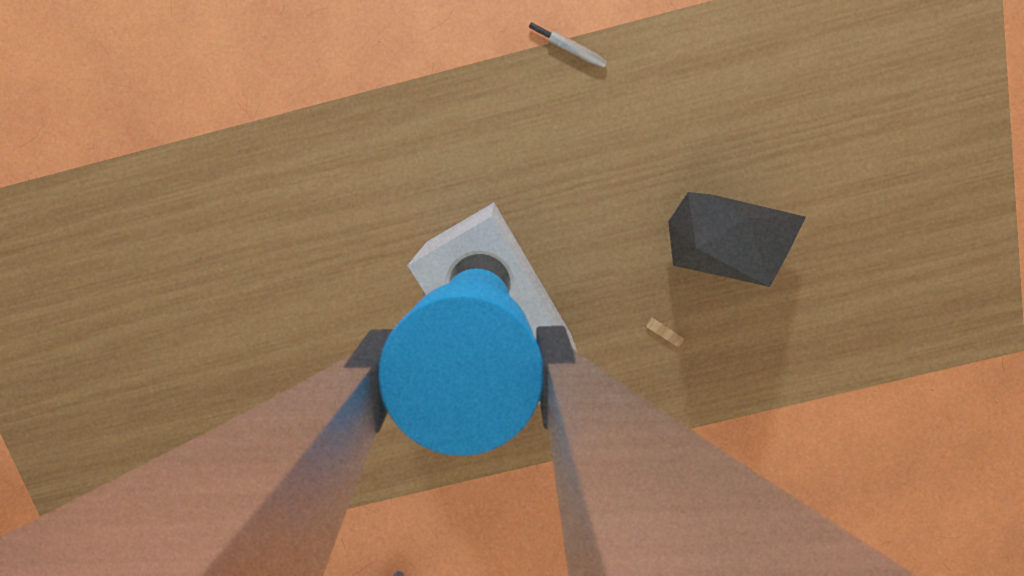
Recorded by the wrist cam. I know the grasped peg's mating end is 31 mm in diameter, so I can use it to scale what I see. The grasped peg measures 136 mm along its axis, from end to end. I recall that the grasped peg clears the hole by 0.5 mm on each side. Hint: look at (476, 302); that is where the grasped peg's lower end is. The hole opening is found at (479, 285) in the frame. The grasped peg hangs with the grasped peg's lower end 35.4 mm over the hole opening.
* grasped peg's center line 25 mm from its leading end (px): (475, 310)
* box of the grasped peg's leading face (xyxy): [442, 269, 510, 335]
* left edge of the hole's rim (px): (448, 285)
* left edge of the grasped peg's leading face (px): (442, 302)
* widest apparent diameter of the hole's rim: 62 px
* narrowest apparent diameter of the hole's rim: 60 px
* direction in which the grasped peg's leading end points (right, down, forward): [-0.03, -0.09, 1.00]
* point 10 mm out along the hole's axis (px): (479, 289)
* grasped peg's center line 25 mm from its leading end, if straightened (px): (474, 317)
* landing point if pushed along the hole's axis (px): (479, 285)
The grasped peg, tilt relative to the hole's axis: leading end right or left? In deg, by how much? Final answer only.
1° left
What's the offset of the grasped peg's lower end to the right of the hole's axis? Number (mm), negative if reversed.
-0.1
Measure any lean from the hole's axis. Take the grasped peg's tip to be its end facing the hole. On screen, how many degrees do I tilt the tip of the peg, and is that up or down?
7°, up
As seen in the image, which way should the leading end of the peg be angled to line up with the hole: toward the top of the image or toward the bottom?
top
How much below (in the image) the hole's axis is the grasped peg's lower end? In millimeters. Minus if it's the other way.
0.1
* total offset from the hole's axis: 0.2 mm
